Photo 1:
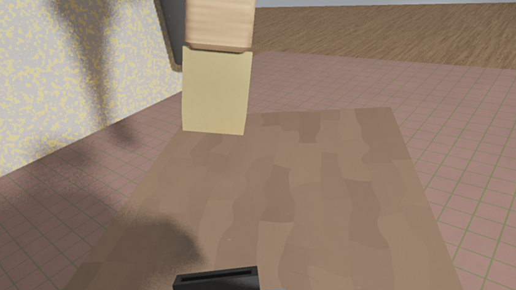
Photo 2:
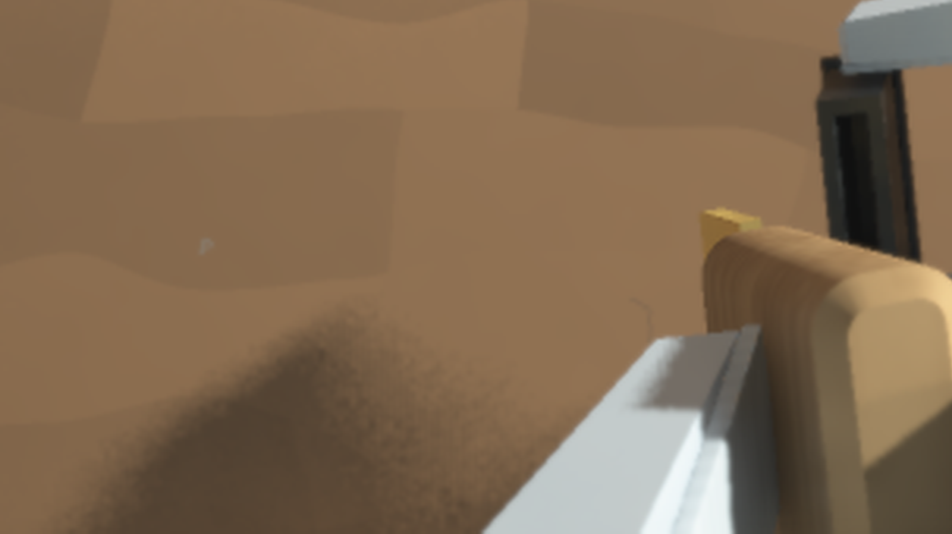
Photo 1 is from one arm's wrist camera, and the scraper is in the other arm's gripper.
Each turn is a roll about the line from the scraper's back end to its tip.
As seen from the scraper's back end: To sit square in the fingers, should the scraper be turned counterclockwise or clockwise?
Clockwise

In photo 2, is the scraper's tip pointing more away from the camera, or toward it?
Away

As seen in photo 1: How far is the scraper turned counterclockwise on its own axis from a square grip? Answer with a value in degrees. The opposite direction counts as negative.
2
